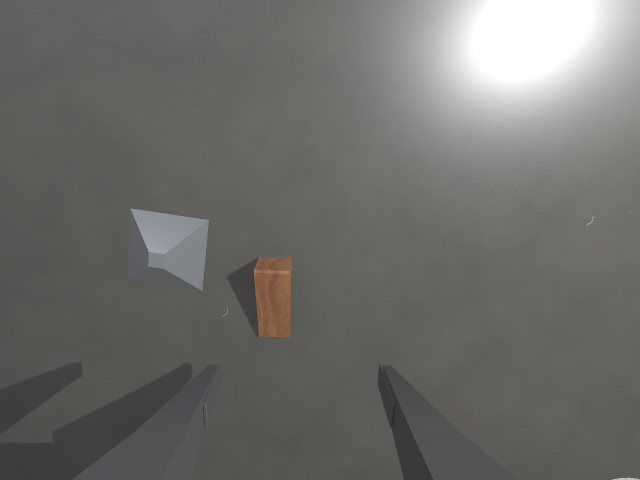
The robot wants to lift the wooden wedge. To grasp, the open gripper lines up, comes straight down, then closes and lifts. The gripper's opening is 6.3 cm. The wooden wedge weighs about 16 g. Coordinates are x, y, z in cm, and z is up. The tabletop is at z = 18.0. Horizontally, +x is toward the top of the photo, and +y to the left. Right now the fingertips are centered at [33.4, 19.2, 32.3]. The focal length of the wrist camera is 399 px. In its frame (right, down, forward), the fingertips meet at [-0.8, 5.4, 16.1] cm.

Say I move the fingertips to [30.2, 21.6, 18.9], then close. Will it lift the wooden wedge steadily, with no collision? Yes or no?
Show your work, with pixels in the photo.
Open fingertips: [228, 306] and [312, 307]
Their height above the table: 0.9 cm
Way in: clear.
The fingers overlap it by 0.8 cm from their tips.
Width at the pads: 2.3 cm
Once gripped, the pads press on it head-on.
Weight: about 16 g
Center of mass: [274, 291], 1.3 cm horizontally from the middle of where it's gripped
The pads can hold that.
Answer: Yes
